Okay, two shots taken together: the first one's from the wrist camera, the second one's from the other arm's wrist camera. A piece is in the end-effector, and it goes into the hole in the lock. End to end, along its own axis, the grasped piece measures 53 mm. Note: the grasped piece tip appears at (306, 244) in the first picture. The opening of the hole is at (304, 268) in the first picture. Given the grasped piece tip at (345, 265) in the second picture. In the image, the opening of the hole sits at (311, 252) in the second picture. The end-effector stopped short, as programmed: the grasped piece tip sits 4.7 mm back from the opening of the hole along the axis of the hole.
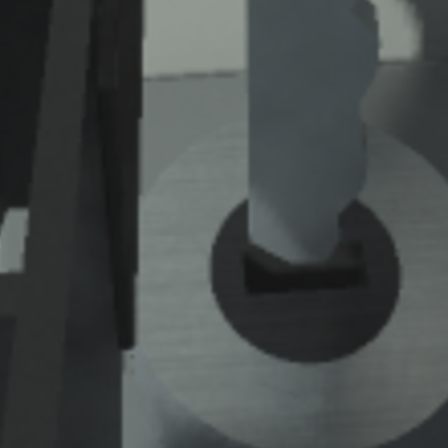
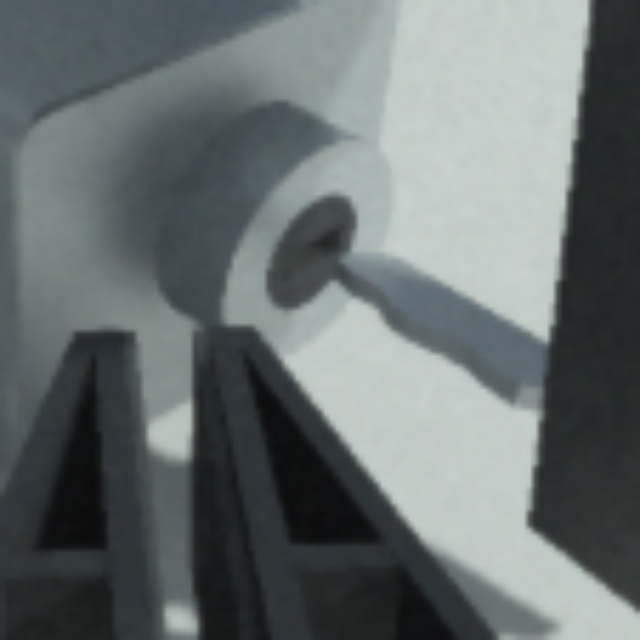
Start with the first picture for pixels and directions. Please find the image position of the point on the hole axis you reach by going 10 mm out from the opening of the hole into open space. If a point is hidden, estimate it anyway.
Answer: (307, 193)
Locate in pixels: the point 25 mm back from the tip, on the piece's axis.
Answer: (313, 31)
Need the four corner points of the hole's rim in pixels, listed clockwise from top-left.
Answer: (241, 251), (362, 242), (369, 286), (246, 295)
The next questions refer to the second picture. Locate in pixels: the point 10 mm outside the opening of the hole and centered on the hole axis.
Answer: (382, 293)
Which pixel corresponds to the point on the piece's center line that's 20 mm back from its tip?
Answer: (496, 354)
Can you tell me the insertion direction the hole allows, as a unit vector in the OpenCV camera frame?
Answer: [-0.64, -0.43, 0.64]
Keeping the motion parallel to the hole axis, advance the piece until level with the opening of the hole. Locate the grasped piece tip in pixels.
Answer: (312, 246)
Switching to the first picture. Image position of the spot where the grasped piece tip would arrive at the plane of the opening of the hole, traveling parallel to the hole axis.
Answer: (305, 278)
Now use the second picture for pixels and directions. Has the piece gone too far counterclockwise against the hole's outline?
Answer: No
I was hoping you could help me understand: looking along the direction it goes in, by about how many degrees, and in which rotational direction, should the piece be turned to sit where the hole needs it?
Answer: 3° counterclockwise
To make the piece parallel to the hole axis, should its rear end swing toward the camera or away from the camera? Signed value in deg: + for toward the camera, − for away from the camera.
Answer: 0
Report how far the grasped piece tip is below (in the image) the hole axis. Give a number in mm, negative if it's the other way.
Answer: -0.6
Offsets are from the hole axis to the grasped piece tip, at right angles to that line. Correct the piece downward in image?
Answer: Yes
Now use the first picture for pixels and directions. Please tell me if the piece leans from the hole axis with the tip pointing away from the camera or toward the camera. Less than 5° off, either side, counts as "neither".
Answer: neither
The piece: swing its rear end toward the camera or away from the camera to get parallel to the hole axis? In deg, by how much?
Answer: 0°
